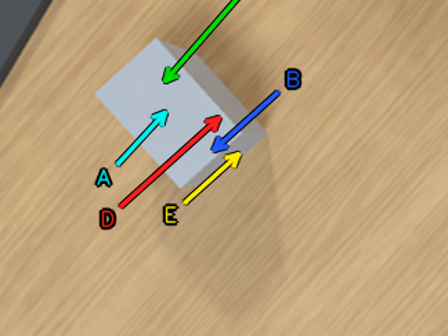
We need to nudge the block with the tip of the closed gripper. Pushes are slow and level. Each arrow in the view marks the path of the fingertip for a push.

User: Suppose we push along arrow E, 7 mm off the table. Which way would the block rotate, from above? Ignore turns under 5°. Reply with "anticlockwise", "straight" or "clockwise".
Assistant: anticlockwise
